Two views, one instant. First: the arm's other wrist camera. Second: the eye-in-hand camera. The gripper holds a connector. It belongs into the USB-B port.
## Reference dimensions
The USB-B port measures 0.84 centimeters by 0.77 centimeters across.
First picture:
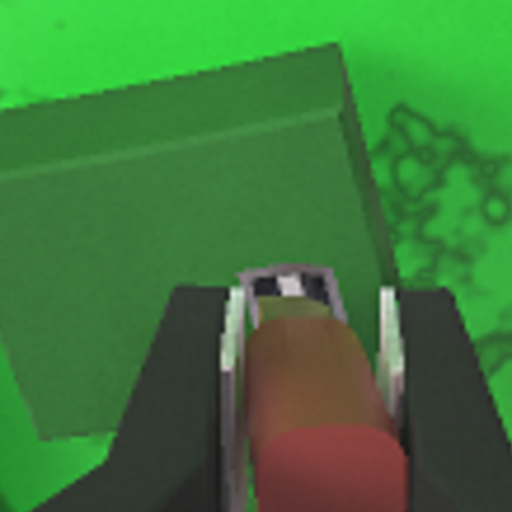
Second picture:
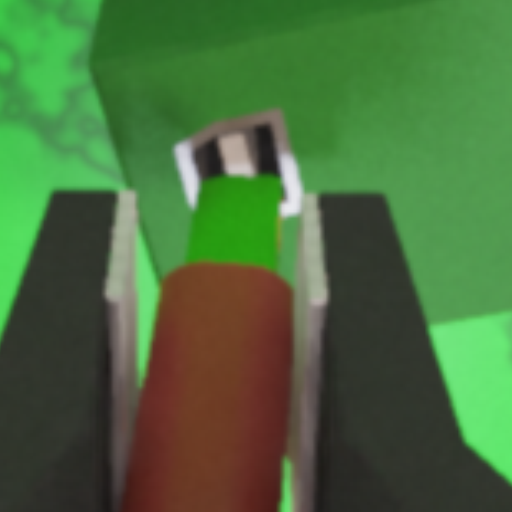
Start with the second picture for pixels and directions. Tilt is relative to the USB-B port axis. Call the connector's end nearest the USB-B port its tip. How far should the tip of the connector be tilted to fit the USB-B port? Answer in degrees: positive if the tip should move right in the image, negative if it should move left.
-5°
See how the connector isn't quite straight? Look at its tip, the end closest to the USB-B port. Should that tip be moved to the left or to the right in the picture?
Left
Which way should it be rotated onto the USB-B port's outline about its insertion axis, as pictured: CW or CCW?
CCW
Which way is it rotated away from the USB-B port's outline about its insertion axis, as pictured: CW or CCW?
CW
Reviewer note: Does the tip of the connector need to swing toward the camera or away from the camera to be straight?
The tip needs to swing 12° away from the camera.
